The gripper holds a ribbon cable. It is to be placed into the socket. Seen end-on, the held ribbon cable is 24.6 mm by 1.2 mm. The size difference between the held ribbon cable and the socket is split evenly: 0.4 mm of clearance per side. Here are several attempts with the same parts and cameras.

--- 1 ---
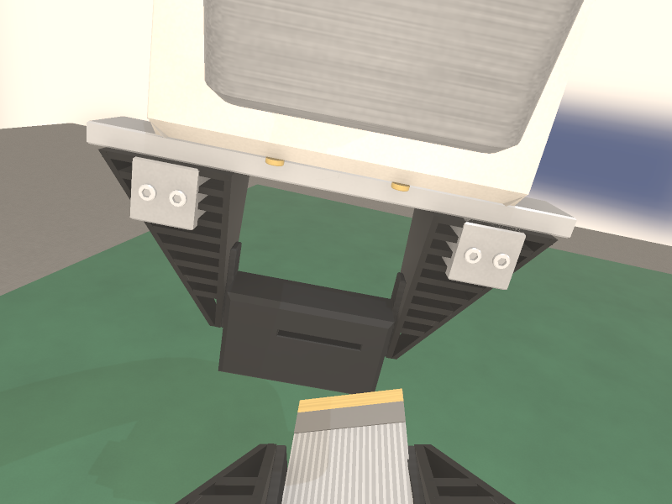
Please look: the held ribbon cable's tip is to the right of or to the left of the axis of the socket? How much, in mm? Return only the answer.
right, 9.1 mm
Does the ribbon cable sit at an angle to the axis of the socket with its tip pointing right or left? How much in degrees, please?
right, 2°
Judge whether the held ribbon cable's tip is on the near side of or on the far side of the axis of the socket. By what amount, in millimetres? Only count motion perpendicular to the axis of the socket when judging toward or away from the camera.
near side, 4.8 mm
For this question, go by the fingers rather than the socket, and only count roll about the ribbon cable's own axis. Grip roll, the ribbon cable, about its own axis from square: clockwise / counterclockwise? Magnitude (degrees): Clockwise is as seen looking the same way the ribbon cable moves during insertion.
counterclockwise, 11°
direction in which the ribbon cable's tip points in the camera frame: [0.06, -0.43, 0.90]

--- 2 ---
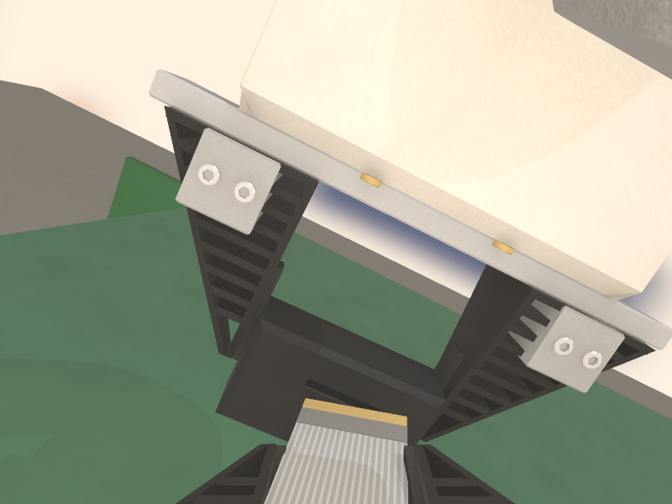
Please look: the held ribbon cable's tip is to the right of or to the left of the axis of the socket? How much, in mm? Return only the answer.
right, 0.3 mm
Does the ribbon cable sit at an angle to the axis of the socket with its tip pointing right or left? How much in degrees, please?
right, 8°
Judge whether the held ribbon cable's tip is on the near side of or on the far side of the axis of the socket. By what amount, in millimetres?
0.0 mm
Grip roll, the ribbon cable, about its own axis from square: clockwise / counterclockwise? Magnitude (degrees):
clockwise, 7°
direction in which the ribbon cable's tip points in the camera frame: [0.14, -0.21, 0.97]

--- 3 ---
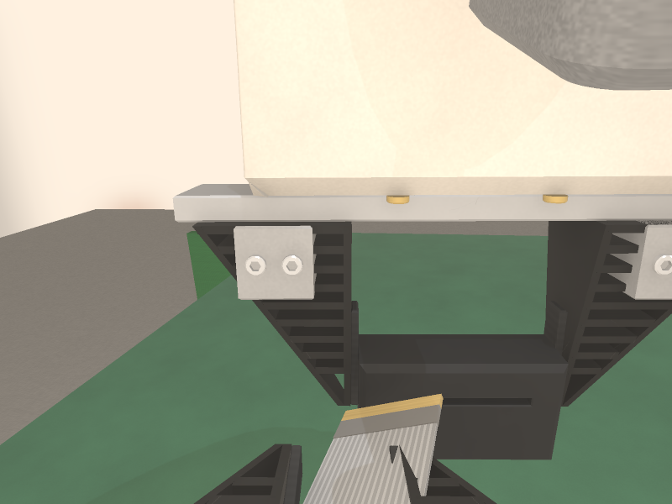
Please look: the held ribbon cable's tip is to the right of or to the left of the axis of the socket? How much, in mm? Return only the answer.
left, 20.1 mm
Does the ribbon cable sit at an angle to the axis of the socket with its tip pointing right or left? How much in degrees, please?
right, 16°
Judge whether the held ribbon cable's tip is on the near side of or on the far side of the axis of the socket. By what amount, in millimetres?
near side, 8.3 mm
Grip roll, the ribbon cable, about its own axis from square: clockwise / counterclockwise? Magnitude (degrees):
counterclockwise, 23°
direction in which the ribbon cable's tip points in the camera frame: [0.31, -0.30, 0.90]

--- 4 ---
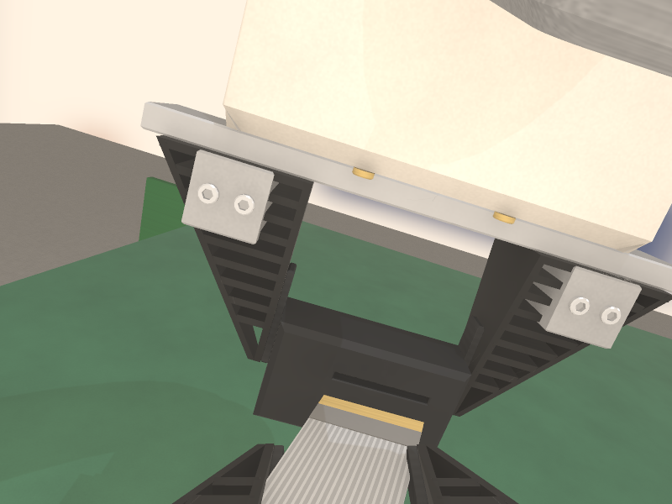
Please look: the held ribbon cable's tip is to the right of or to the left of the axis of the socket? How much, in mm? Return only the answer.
left, 2.9 mm
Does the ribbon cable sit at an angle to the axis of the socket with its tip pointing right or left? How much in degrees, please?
right, 17°
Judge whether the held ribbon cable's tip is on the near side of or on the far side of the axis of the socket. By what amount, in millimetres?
far side, 0.3 mm
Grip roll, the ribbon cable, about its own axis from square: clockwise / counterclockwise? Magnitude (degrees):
clockwise, 6°
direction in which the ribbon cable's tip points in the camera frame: [0.31, -0.21, 0.93]

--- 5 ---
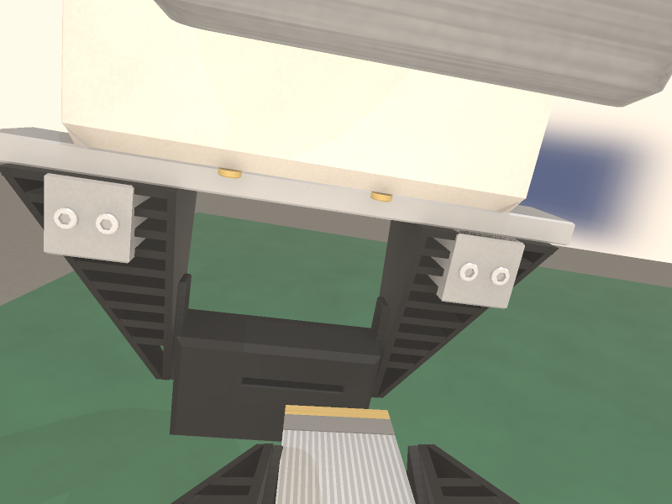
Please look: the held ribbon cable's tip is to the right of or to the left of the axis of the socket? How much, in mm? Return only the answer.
right, 9.8 mm
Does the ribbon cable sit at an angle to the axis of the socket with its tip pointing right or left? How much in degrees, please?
right, 2°
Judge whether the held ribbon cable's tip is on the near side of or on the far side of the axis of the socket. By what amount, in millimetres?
far side, 3.4 mm
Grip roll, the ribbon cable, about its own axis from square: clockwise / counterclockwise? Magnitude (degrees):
clockwise, 5°
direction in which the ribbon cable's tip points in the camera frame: [-0.05, -0.20, 0.98]
